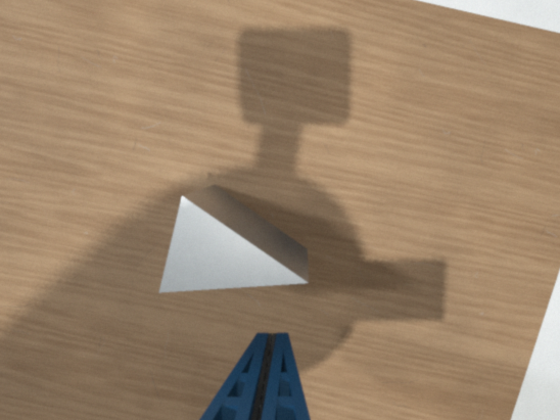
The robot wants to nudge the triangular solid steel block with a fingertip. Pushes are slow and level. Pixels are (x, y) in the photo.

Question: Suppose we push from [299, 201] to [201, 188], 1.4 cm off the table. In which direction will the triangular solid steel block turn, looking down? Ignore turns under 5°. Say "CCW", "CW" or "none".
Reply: CCW

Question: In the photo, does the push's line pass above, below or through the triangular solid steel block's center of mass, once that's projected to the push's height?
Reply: Above it

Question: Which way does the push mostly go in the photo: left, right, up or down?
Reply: left
